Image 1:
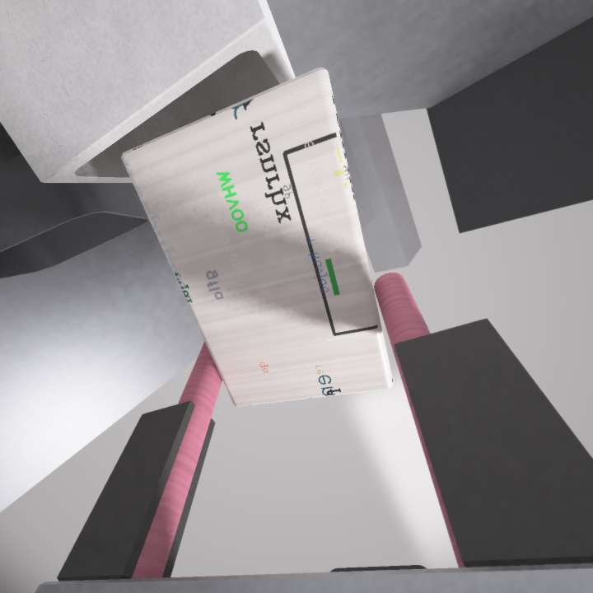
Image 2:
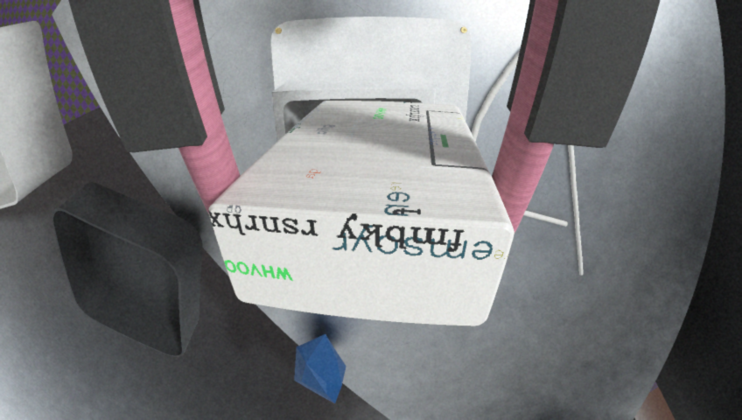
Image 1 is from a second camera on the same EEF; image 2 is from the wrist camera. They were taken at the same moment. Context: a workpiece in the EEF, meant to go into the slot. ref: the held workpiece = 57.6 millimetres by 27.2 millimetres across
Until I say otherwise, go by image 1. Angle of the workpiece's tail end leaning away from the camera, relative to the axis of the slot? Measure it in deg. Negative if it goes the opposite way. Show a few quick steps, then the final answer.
If it were straight, the workpiece would be seen about 73° from end-on
It's seen about 76° from end-on
Its tail end leans 76 - 73 = 3° further from the camera, so its tip points nearer to the camera
Answer: +3
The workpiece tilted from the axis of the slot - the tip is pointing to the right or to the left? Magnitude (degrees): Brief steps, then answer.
Tip at (230, 124)
50 mm back along its center line: (282, 286)
If it were straight, that would be at (301, 281)
The difference has a component of 19.0 px to the left
At about 2.97 px/mm, that's 19.0 / 2.97 = 6.4 mm
Its tail end leans asin(6.4 / 50) = 7° that way, so its tip points to the right
Answer: Right, 7°
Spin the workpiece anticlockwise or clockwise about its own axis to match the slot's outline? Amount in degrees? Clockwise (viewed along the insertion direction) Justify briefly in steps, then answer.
Across its tip, its midline runs from (149, 157) to (326, 83)
Matched to the slot, that would run from (149, 157) to (326, 83)
So it's rolled about 0°
Answer: 0°
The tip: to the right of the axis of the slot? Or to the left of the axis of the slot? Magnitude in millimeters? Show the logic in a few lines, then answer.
Tip at (230, 124), slot at (181, 129)
Gap along the axis ≈ 6.2 mm
Pushed straight in, it lands at (219, 100)
Its miss has a component of 47.0 px to the right
Scale that way ≈ 3.48 px/mm
Offset = 47.0 / 3.48 = 13.5 mm
Answer: Right, 13.5 mm
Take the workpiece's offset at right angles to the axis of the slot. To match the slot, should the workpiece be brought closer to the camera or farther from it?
Farther
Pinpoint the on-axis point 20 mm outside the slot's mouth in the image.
(214, 194)
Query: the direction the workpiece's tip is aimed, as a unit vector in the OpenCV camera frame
[-0.29, -0.90, -0.33]
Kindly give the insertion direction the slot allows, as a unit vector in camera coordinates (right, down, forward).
[-0.41, -0.87, -0.28]
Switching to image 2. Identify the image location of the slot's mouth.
(353, 132)
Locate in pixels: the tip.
(388, 132)
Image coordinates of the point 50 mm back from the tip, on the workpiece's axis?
(374, 186)
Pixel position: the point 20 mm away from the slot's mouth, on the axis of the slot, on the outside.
(351, 148)
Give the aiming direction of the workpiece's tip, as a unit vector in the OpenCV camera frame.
[0.13, -0.52, 0.85]
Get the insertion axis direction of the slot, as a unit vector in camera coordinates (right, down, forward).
[-0.01, -0.51, 0.86]
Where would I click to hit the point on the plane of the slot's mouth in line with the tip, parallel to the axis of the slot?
(387, 128)
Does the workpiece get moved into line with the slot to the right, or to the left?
left
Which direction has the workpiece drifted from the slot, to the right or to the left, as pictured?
It has drifted to the right.
